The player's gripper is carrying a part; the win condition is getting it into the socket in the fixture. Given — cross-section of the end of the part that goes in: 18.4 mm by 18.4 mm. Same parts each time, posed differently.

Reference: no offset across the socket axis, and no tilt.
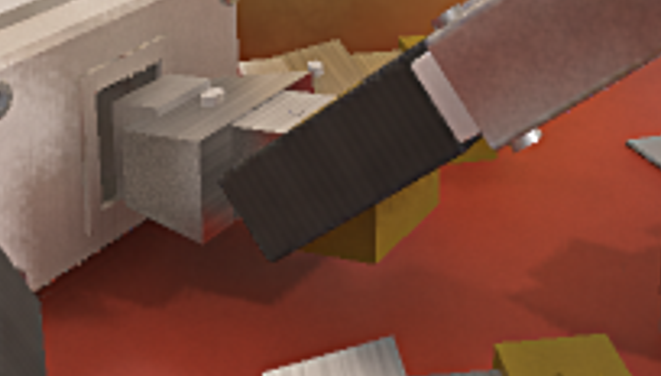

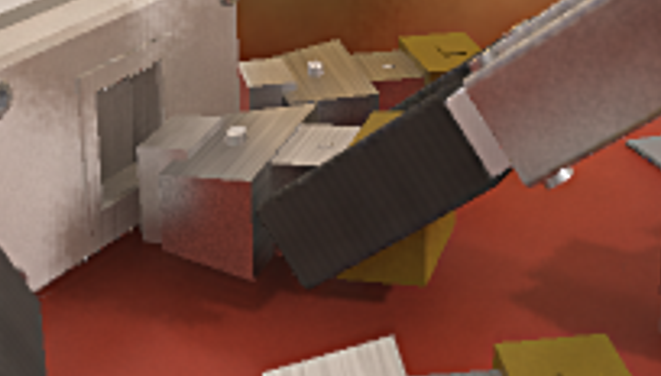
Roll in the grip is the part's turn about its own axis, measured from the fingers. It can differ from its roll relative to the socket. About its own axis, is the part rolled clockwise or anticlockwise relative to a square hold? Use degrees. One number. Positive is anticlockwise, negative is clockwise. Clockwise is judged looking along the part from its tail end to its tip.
0

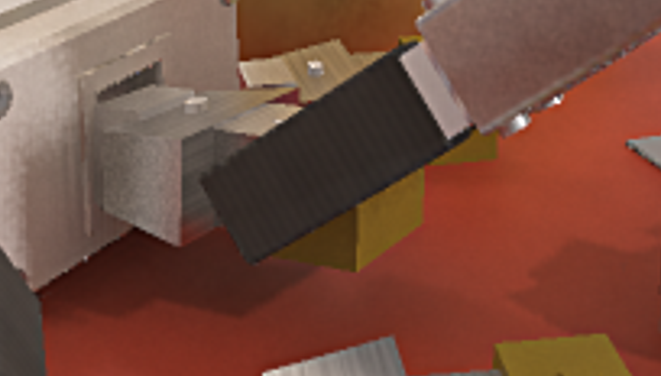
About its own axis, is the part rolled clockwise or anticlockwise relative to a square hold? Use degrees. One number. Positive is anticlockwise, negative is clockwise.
0

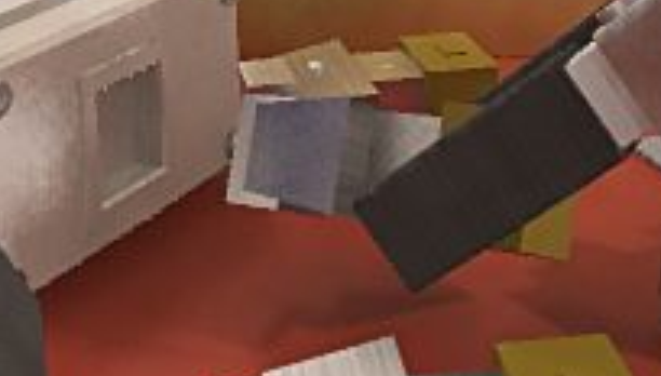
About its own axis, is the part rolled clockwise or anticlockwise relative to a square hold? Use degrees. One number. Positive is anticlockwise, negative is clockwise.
-26

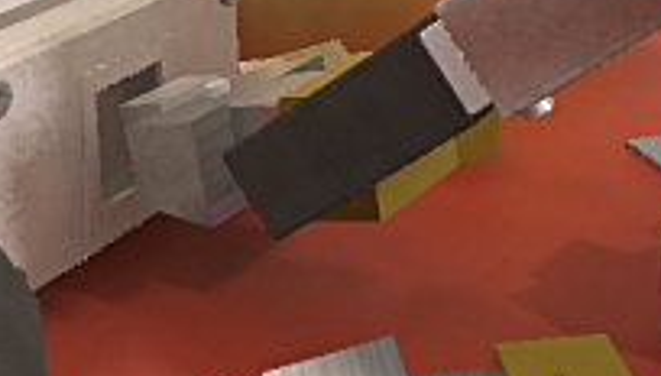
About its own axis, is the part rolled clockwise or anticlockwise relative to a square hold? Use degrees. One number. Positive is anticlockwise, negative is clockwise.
0

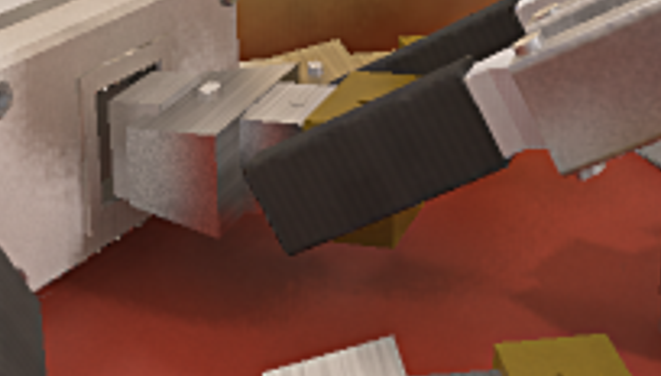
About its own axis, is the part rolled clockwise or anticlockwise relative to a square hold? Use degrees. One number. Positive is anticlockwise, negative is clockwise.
-1

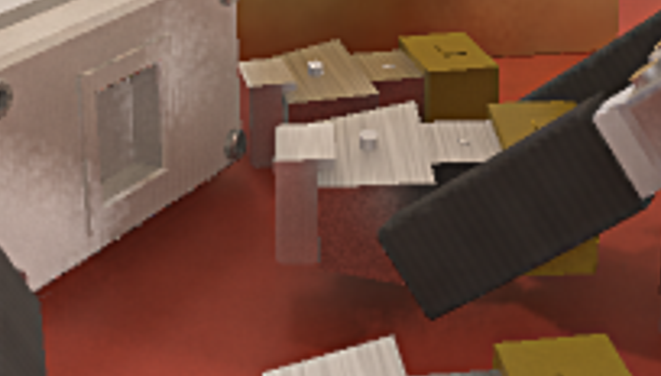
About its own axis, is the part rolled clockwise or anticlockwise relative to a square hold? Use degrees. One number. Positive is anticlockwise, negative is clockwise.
-2

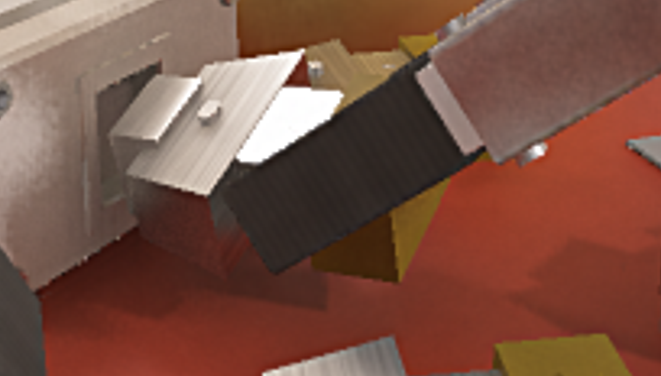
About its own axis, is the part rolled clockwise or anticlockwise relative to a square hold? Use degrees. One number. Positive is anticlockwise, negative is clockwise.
18
